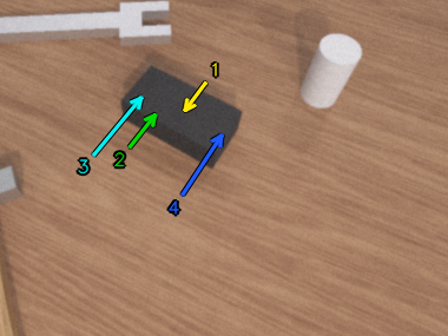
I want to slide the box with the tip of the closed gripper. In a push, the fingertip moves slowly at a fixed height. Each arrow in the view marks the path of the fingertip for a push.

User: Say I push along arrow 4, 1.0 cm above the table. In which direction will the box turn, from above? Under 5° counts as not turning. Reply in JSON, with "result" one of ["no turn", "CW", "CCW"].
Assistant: {"result": "CCW"}
